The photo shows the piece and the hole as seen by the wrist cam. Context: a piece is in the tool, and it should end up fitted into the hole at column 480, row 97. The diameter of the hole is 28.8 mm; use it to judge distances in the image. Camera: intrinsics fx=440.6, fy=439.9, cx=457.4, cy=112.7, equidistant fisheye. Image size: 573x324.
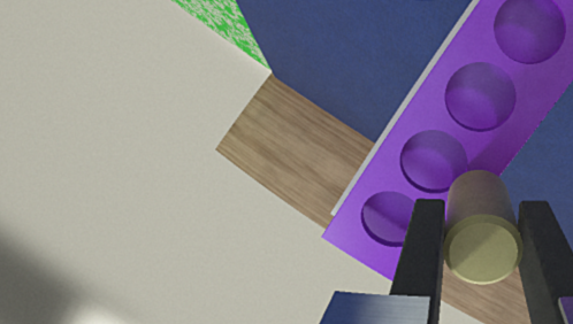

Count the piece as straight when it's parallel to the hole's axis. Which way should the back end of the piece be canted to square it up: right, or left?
It should be canted left.
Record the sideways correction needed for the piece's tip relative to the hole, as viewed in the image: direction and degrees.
Right, 2.1°
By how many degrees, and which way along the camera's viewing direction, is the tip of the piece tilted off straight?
4.2° away from the camera
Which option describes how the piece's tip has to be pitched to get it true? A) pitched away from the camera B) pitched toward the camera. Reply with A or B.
B
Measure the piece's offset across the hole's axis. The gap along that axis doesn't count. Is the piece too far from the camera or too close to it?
Too far from the camera, by 42 mm.
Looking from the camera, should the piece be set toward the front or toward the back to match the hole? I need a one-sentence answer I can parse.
It should be set toward the front.
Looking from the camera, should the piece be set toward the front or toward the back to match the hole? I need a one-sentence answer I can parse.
It should be set toward the front.
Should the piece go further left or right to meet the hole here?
right
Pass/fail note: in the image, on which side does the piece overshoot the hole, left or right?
Left
